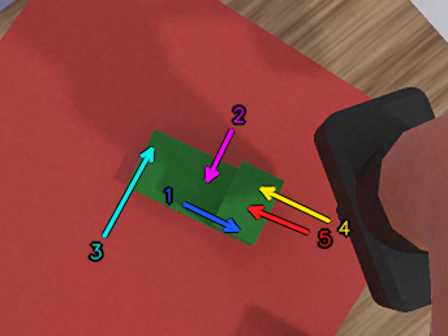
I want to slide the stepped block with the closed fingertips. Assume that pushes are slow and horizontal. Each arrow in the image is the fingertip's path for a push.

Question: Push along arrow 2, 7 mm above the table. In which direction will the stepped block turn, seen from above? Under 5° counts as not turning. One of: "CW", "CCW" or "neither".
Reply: CCW
